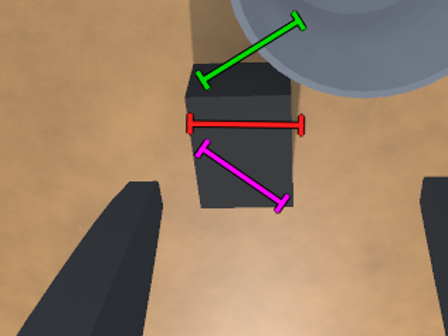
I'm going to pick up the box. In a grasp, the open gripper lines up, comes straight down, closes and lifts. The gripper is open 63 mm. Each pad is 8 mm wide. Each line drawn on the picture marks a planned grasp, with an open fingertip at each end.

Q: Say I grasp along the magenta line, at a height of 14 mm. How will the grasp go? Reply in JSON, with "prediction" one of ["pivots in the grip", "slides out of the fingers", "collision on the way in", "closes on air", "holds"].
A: {"prediction": "collision on the way in"}
